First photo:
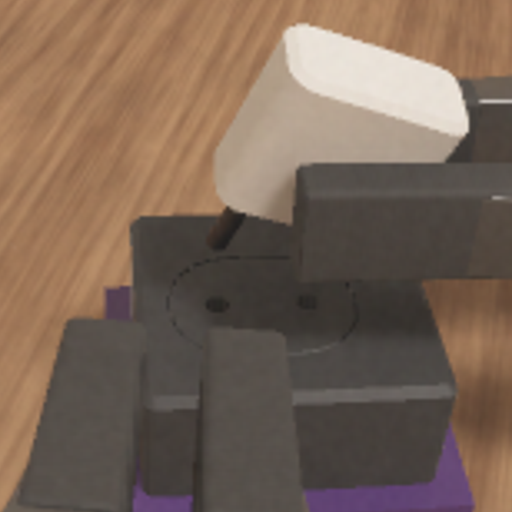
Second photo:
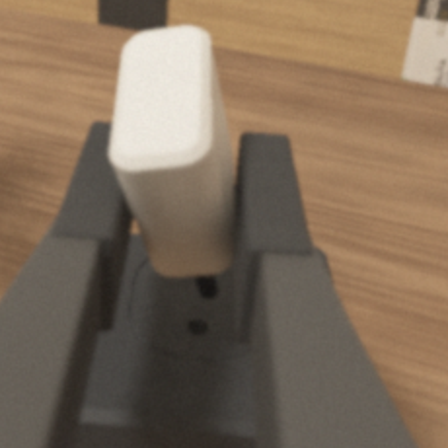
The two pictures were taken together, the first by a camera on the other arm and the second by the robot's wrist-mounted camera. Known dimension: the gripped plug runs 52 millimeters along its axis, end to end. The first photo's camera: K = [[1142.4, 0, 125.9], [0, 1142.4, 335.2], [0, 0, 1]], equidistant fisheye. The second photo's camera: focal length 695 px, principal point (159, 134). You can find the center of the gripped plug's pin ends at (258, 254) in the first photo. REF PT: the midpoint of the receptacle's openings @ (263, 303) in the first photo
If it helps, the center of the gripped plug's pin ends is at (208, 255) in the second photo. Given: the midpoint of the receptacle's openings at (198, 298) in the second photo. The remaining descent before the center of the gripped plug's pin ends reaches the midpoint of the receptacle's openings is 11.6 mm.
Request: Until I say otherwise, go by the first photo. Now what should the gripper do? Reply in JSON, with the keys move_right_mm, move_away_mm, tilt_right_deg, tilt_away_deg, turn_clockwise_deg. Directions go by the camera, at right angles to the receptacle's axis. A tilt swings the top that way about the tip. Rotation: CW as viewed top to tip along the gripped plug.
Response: {"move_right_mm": 1.6, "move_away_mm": -1.3, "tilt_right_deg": -22, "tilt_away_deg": 10, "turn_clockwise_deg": 0}
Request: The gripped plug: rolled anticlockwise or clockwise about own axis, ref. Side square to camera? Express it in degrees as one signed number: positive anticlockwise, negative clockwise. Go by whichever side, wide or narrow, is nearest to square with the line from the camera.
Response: +30
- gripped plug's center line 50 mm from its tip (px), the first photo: (377, 83)
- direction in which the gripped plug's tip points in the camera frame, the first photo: [-0.33, 0.54, 0.78]
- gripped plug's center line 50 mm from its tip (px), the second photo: (164, 95)
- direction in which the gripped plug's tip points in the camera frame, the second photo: [0.21, 0.68, 0.70]
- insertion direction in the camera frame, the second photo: [-0.04, 0.89, 0.45]
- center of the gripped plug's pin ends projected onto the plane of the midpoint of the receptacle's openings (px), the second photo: (205, 295)
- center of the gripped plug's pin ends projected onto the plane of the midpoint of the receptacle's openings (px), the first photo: (255, 298)
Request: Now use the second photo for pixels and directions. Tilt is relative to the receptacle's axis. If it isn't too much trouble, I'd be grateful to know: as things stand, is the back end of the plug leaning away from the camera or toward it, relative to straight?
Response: Toward
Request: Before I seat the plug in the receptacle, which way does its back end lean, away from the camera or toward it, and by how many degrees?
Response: Toward the camera, by 21 degrees.
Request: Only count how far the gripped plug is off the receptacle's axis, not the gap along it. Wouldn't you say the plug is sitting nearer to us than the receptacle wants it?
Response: No
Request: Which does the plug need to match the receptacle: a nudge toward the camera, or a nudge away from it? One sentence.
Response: It needs a nudge toward the camera.
